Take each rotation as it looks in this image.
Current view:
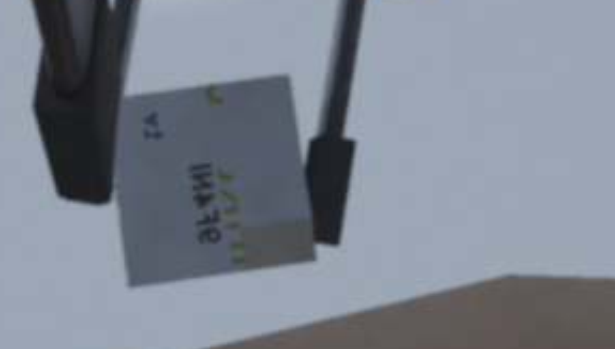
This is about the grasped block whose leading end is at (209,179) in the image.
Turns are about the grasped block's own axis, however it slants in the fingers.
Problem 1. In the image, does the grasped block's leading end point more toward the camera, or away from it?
Toward
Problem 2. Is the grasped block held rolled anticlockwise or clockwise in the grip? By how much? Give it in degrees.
Anticlockwise, 18°
